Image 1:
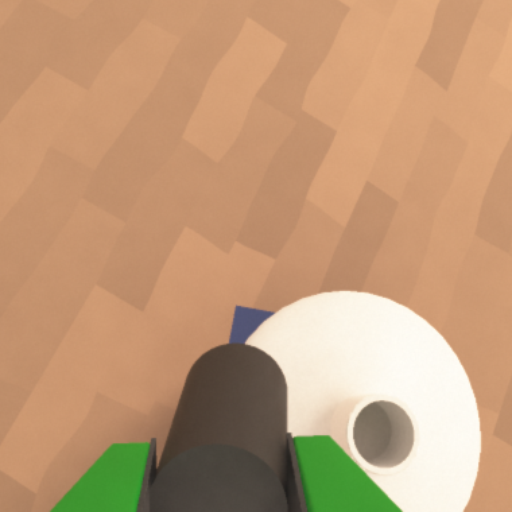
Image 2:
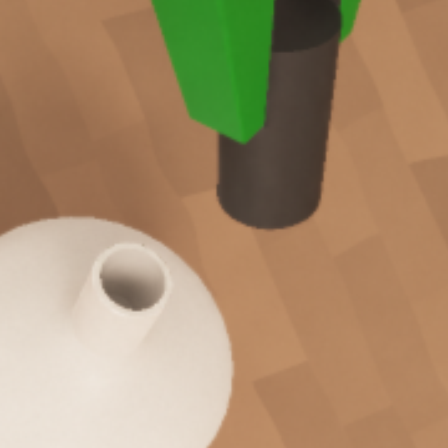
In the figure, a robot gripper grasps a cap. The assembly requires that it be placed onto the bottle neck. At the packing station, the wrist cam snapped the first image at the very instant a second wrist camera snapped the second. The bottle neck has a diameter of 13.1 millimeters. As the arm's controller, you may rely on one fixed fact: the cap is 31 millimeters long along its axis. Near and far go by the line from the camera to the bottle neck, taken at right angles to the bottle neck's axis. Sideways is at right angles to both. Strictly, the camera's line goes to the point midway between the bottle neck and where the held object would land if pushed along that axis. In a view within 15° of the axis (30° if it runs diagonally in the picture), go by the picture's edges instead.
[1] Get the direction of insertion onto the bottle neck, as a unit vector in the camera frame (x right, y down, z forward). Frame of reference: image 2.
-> [-0.31, 0.27, 0.91]

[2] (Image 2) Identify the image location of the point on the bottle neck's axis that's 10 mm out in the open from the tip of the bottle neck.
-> [149, 251]

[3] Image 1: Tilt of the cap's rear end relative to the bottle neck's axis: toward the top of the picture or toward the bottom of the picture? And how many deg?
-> 26° down

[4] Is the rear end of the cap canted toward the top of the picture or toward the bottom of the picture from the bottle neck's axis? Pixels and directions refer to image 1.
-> down

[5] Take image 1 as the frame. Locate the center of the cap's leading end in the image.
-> [236, 392]

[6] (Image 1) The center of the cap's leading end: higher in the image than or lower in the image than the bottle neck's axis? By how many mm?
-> 6.6 mm higher

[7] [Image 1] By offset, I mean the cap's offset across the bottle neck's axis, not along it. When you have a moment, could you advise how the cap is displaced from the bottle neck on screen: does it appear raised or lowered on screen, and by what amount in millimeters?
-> Raised, 6.6 mm

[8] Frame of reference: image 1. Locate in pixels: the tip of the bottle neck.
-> [383, 433]

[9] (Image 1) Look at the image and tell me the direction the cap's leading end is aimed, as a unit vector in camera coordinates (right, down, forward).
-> [0.00, -0.09, 1.00]

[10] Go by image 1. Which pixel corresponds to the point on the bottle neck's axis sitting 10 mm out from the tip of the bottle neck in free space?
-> [397, 436]

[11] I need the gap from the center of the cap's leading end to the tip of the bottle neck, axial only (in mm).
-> 5.6

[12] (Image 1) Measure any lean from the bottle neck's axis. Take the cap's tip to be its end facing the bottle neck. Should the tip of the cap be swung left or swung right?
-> It should be swung left.

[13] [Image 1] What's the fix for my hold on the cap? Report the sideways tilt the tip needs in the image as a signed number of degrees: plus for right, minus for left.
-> -4°

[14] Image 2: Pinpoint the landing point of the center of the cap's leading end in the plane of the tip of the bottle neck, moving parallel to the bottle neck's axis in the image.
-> [256, 211]

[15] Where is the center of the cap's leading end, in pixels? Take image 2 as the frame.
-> [268, 195]

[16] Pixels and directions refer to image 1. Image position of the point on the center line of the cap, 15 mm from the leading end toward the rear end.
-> [228, 440]

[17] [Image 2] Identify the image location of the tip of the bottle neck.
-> [133, 279]

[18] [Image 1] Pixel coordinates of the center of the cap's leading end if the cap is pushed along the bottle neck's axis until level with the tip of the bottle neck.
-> [235, 392]

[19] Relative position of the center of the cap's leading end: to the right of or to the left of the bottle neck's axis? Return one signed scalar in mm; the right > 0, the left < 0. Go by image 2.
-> +10.7

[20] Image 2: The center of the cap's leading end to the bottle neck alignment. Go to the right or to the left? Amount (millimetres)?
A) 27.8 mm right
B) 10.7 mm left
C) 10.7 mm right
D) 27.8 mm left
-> B
